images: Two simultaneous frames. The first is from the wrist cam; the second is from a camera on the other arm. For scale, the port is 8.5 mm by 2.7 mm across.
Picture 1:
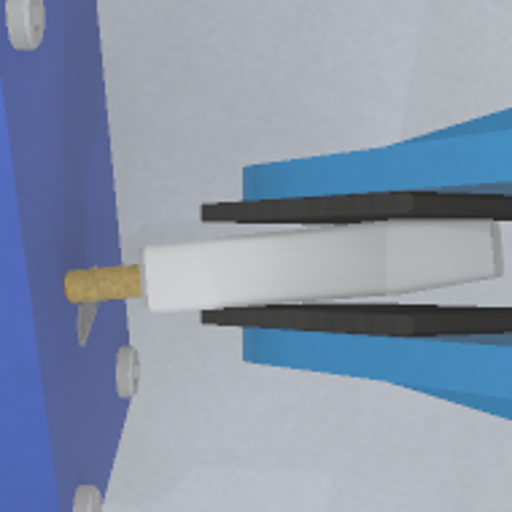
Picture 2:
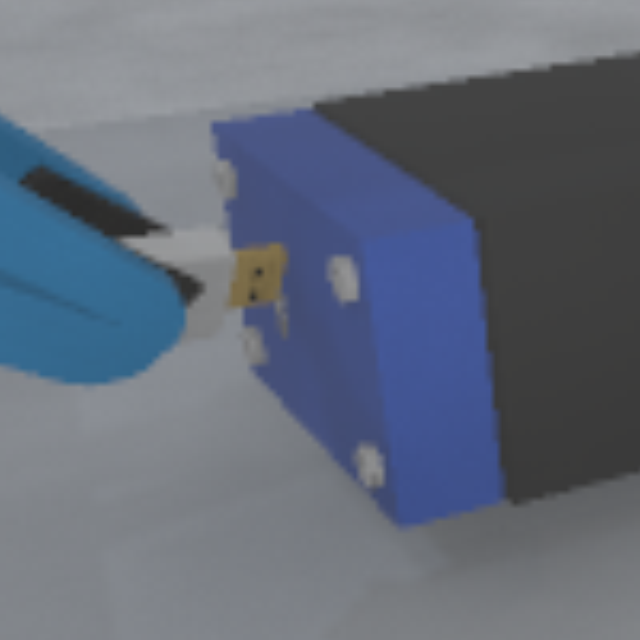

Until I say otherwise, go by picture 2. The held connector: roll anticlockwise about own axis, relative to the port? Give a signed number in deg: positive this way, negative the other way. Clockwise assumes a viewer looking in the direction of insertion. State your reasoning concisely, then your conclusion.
Across its leading end, its midline runs from (274, 265) to (283, 280)
Matched to the port, that would run from (273, 269) to (283, 275)
So it's rolled about 28° clockwise
So: -28

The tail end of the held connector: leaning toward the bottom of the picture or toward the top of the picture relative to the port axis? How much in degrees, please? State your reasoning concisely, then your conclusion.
Leading end at (278, 272)
10 mm back along its center line: (194, 285)
If it were straight, that would be at (190, 289)
The difference has a component of 3.3 px toward the top of the picture
At about 9.14 px/mm, that's 3.3 / 9.14 = 0.4 mm
Its tail end leans asin(0.4 / 10) = 2° that way, so its leading end points toward the bottom of the picture
So: 2° up

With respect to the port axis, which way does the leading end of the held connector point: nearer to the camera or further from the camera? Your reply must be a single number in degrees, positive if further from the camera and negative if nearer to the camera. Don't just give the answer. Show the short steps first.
If it were straight, the held connector would be seen about 76° from end-on
It's seen about 66° from end-on
Its tail end leans 76 - 66 = 10° nearer to the camera, so its leading end points further from the camera
So: 10

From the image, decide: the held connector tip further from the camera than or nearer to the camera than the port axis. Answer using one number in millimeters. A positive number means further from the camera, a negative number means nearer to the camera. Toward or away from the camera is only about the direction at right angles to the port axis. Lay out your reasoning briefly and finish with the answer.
Picture 2: leading end at (278, 272), port at (279, 300)
Picture 1: leading end at (81, 286), port at (88, 304)
Let g be the gap along the axis, d the offset away from picture 2's camera, and s the offset downward in picture 2
s ≈ -3.1 mm
In picture 2 it looks -0.7 mm out along the axis: 0.97 g + 0.24 d = -0.7
In picture 1 it looks -1.5 mm across the axis (down is positive): 0.65 d - 0.76 s = -1.5
Solving: g = 0.7 mm, d = -5.9 mm
So: -5.9
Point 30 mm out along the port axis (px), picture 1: (464, 308)
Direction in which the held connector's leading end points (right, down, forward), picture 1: [-0.91, 0.09, 0.41]
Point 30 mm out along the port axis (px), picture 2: (10, 354)
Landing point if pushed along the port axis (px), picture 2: (285, 271)
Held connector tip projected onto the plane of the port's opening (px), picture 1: (71, 286)
